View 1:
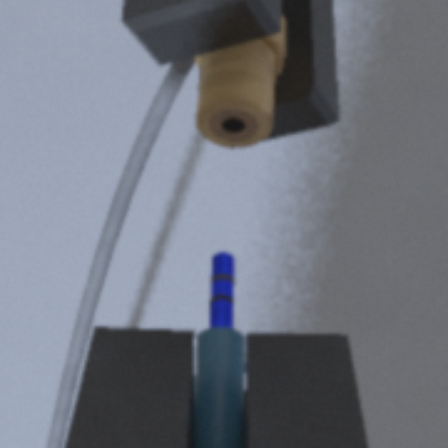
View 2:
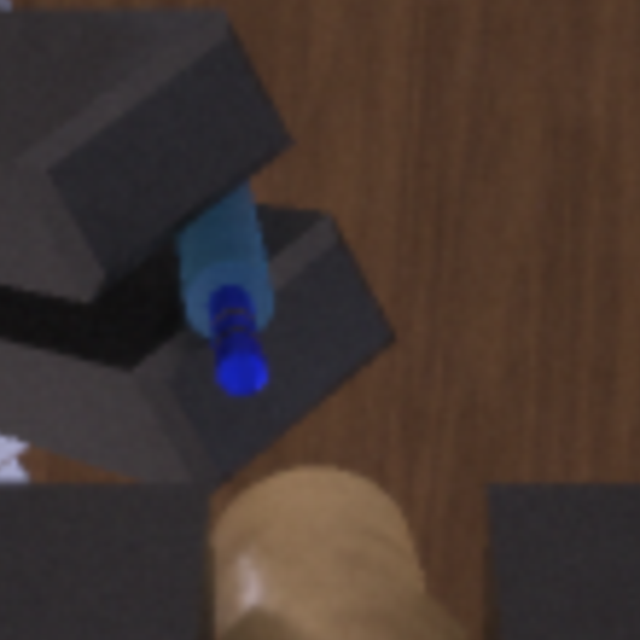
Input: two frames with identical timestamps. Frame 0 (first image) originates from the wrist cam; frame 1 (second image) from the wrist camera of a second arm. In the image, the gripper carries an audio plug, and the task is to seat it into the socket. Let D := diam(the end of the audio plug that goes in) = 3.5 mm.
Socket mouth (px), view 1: (233, 125)
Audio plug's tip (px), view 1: (223, 256)
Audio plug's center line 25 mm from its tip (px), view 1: (218, 409)
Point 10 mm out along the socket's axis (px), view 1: (229, 173)
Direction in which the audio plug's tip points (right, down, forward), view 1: [0.01, -0.80, 0.60]
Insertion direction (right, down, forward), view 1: [0.05, -0.80, 0.60]
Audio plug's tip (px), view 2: (242, 377)
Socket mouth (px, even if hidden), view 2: (309, 554)
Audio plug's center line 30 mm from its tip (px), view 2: (216, 228)
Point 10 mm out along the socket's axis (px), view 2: (291, 477)
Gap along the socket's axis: 27.1 mm
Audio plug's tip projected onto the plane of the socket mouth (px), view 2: (281, 568)
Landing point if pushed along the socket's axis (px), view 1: (234, 117)

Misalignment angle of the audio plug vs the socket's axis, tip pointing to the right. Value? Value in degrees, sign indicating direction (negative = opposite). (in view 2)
-1

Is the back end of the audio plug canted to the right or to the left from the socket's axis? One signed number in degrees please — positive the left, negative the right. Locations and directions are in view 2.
-1

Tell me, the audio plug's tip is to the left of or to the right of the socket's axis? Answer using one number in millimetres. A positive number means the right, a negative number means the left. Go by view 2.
-1.9

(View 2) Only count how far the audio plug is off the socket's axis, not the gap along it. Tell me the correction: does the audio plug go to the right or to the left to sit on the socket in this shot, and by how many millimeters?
To the right, 1.9 millimeters
